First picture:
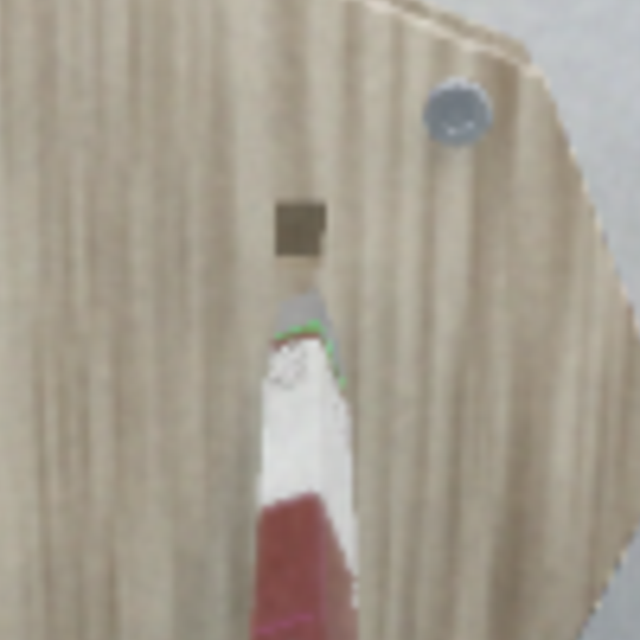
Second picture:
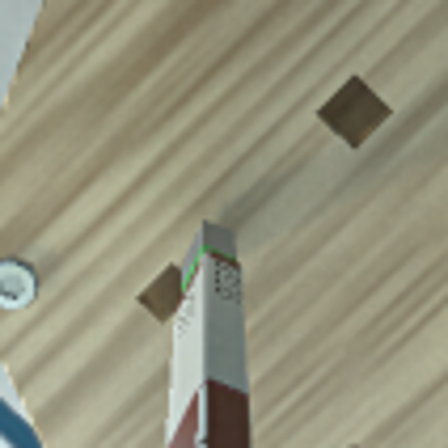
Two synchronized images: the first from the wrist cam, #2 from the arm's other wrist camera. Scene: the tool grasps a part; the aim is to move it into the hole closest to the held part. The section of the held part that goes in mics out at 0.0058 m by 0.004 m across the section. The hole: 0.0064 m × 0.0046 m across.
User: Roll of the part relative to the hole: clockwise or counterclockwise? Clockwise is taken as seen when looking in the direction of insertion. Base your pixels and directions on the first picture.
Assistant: counterclockwise
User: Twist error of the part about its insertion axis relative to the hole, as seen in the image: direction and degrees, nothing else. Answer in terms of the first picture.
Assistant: counterclockwise 20°
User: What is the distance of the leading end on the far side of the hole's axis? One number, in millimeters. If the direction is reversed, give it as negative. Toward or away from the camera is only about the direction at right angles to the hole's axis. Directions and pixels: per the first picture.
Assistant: 7.9
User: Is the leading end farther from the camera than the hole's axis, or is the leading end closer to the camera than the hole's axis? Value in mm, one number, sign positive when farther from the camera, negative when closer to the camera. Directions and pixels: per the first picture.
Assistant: 7.9
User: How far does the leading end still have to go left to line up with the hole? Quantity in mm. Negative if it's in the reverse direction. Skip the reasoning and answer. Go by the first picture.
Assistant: 1.0
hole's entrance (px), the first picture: (299, 236)
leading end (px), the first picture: (309, 323)
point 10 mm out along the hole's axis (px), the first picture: (298, 268)
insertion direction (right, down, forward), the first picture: [0.00, -0.22, 0.98]
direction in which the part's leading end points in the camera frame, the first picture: [0.00, -0.21, 0.98]
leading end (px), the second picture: (208, 246)
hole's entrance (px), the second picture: (167, 293)
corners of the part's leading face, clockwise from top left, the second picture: (203, 218), (234, 231), (213, 274), (183, 261)
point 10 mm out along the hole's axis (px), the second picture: (165, 323)
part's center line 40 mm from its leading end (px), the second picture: (207, 386)
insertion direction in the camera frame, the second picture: [-0.01, -0.21, 0.98]
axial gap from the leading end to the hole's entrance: 1.4 mm
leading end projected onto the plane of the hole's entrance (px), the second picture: (208, 242)
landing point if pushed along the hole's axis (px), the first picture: (309, 318)
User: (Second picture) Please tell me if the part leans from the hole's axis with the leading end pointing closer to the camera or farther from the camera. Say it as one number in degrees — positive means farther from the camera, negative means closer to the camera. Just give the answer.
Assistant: 0
